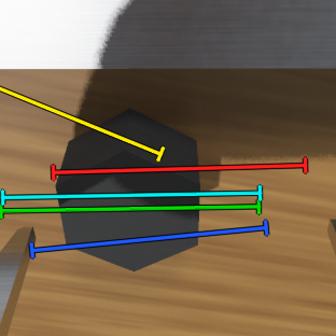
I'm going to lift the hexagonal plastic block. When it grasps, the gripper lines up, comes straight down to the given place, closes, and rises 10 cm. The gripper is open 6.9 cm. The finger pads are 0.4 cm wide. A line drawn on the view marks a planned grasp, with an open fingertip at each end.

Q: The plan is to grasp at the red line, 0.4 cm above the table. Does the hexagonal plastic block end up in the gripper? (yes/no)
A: yes
